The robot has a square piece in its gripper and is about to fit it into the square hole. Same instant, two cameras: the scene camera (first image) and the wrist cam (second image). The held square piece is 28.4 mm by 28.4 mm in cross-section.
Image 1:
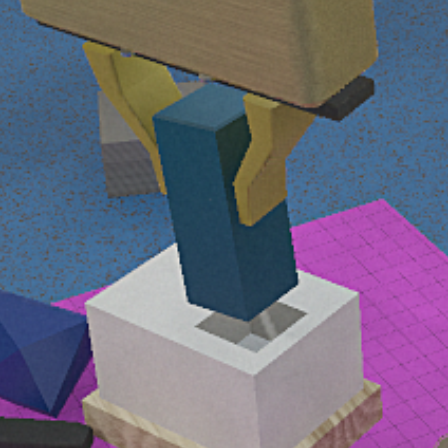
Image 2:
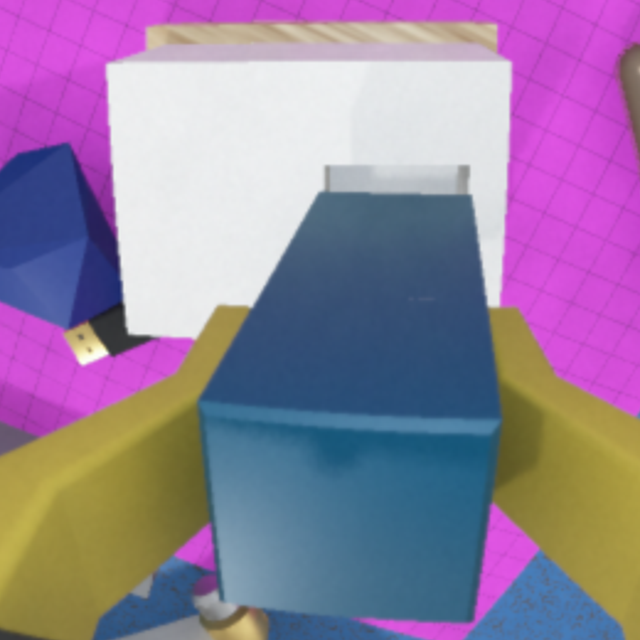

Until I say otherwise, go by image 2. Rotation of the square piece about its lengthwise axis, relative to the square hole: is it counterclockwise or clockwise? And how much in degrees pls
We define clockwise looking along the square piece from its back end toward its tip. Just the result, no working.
0°

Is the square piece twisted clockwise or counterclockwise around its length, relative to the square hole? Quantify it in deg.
0°

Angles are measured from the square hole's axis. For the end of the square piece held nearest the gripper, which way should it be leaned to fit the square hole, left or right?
right

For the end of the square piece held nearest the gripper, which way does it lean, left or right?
left

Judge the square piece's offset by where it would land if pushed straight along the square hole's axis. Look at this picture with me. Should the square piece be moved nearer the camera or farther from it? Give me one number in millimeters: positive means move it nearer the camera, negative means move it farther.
+2 mm

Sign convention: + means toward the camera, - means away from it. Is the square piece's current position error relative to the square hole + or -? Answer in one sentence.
The error is -.
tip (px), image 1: (244, 295)
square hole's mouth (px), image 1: (251, 319)
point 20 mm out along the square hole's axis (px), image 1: (247, 274)
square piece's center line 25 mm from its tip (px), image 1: (233, 235)
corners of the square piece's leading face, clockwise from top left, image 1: (192, 304), (240, 270), (295, 286), (248, 322)
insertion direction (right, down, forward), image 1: [0.00, 0.86, 0.52]
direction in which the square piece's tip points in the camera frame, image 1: [0.08, 0.88, 0.47]
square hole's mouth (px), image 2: (396, 234)
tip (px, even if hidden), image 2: (394, 263)
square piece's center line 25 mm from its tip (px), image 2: (384, 320)
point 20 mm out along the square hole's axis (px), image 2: (399, 270)
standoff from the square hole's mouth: 12 mm
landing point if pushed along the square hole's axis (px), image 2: (392, 242)
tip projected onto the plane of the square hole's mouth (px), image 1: (246, 321)
